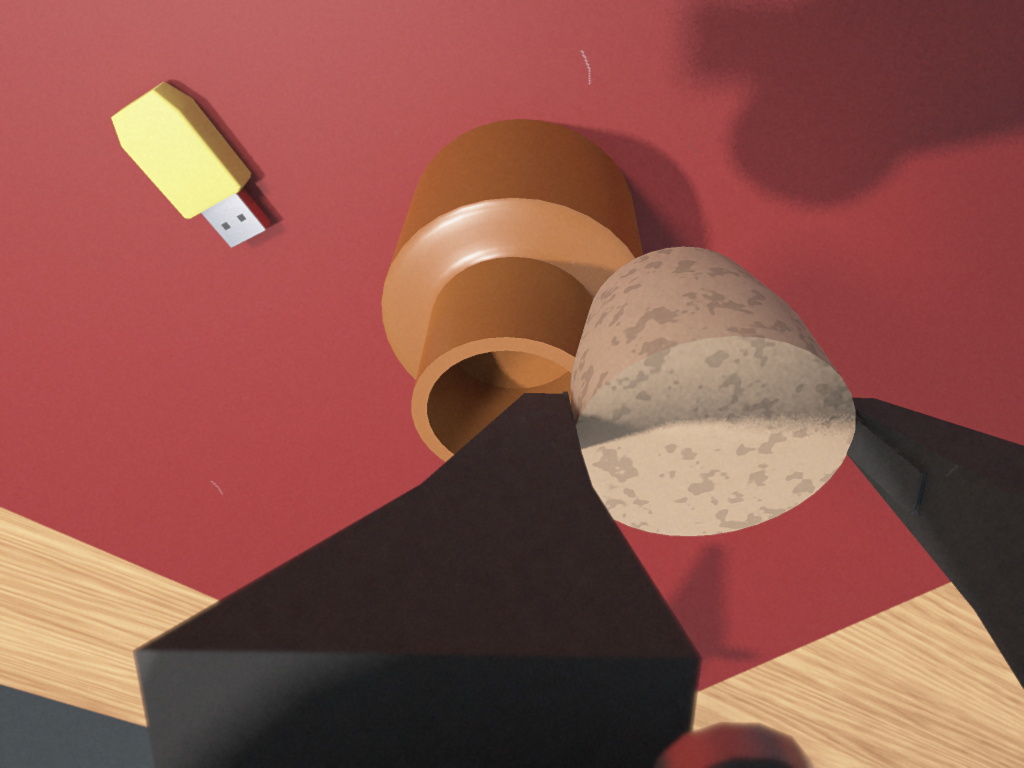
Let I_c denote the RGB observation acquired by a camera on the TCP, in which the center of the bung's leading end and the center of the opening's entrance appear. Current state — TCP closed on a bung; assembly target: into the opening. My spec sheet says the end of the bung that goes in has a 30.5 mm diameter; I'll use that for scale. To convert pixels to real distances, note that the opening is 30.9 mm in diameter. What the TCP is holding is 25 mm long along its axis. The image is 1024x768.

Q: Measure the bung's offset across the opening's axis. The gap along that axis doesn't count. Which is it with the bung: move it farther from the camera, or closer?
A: Move it farther from the camera, 29.1 mm.
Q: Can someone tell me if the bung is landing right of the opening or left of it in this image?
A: It's landing right of it.
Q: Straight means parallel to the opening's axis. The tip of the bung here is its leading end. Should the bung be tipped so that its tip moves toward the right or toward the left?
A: Its tip should move toward the right.
